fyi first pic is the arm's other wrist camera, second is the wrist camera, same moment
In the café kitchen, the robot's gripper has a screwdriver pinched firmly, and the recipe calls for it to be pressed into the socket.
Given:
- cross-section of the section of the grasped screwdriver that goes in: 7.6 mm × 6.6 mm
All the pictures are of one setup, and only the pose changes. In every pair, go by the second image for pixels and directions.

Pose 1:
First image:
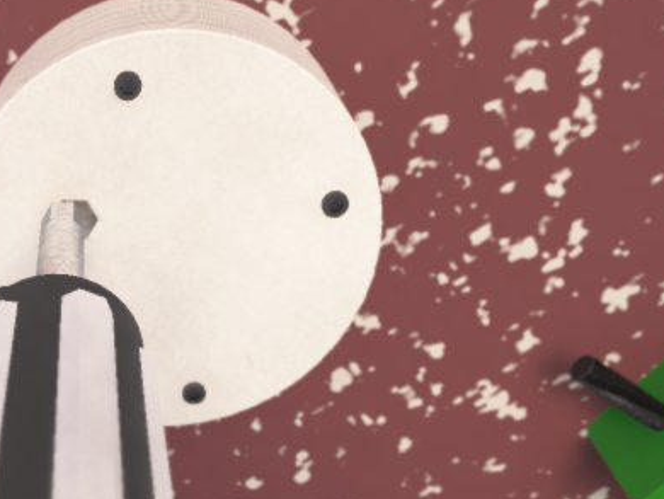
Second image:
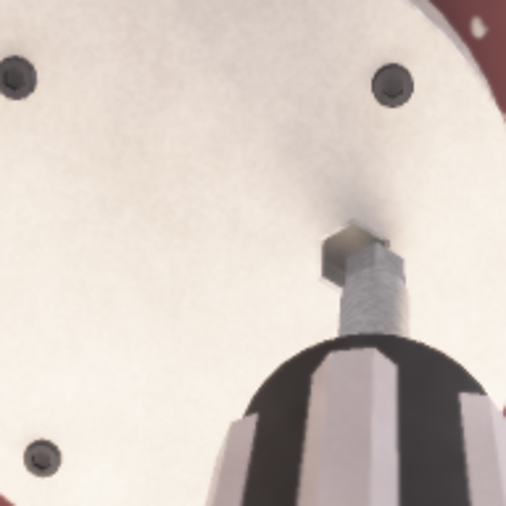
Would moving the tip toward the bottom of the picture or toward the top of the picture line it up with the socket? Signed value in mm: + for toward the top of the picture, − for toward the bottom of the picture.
0.6
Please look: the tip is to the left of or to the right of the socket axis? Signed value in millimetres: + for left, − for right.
-2.7
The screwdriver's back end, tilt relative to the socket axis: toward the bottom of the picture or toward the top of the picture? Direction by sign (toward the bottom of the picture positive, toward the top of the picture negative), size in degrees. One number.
3.6
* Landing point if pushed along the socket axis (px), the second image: (375, 265)

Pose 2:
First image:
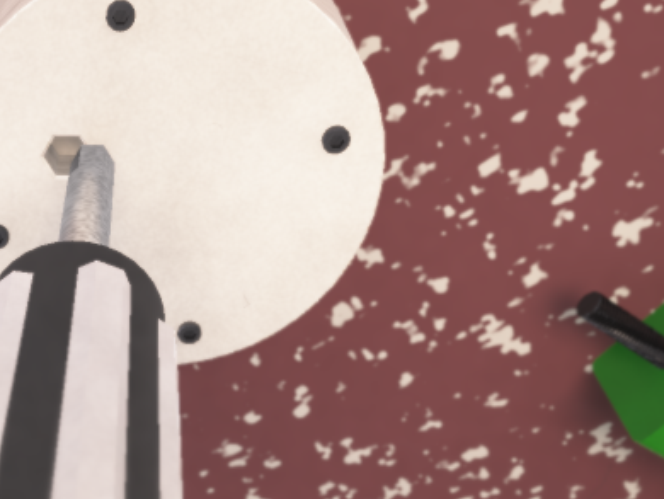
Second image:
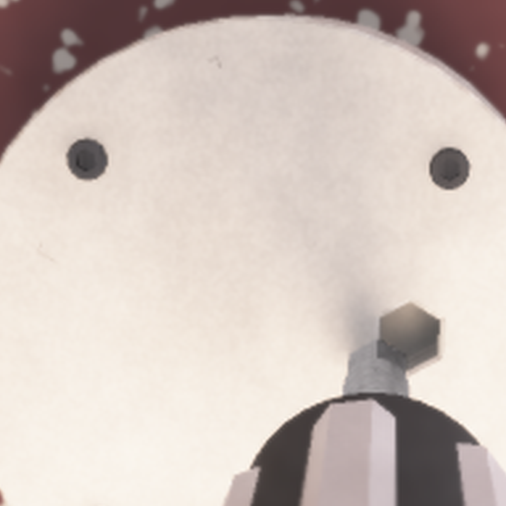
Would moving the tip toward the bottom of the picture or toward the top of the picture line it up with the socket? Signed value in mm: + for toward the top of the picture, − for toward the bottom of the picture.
3.0
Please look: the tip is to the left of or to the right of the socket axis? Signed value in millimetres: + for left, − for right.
3.6
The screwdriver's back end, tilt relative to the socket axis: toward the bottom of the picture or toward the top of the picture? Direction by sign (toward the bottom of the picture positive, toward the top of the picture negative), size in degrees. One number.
2.1
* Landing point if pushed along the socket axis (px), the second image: (378, 361)
